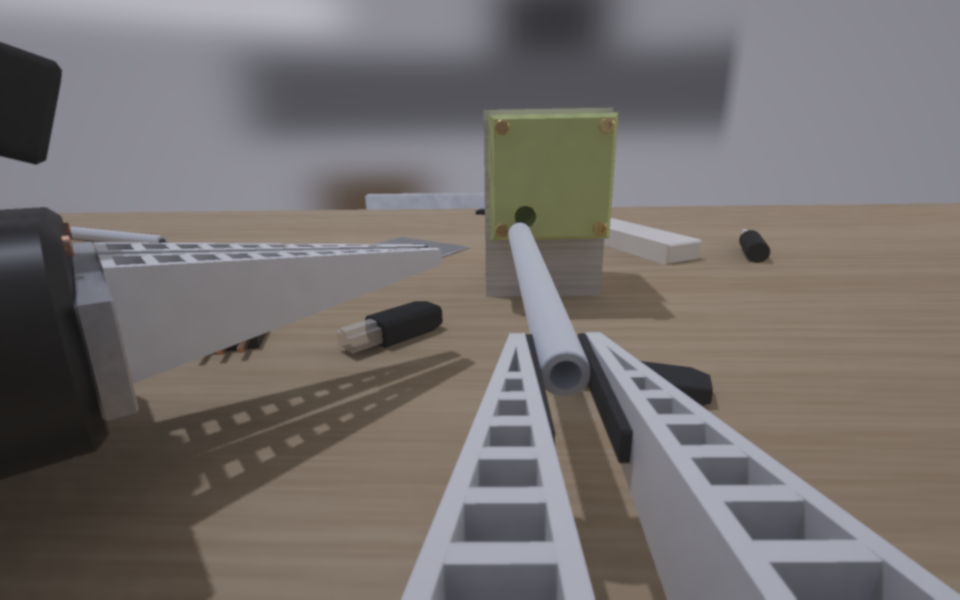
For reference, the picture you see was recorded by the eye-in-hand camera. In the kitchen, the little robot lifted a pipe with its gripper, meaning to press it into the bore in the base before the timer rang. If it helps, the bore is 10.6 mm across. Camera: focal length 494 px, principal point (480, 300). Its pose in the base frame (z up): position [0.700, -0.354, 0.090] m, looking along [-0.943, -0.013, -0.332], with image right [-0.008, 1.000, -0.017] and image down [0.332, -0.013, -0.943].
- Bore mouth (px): (525, 217)
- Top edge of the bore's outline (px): (525, 206)
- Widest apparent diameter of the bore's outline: 22 px
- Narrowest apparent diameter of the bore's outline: 22 px
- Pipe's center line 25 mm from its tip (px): (523, 246)
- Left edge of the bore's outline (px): (514, 217)
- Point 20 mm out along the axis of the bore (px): (528, 225)
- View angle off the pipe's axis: 12°
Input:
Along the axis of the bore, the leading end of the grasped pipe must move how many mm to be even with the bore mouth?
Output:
Can't tell exactly when looking along the axis: probably 0 to 19 mm. A look from the side would help.
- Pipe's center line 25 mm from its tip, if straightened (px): (523, 246)
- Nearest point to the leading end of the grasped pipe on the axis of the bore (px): (527, 222)
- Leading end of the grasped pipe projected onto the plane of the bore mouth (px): (517, 228)
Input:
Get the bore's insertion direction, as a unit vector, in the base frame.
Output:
[-1.00, 0.00, 0.00]
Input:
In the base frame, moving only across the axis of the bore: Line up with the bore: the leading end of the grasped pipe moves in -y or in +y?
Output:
+y
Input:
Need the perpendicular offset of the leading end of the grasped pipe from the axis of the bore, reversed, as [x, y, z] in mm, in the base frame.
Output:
[0.0, 3.7, 5.2]
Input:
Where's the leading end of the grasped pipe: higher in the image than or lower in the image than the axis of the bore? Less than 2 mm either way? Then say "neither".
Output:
Lower
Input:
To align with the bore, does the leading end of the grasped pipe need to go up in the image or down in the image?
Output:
Up
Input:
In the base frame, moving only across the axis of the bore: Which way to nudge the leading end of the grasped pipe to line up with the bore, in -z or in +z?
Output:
+z
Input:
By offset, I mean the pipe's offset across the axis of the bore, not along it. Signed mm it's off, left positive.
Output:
4 mm
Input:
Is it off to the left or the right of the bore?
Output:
left
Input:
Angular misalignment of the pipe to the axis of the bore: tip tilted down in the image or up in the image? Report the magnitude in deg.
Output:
0°
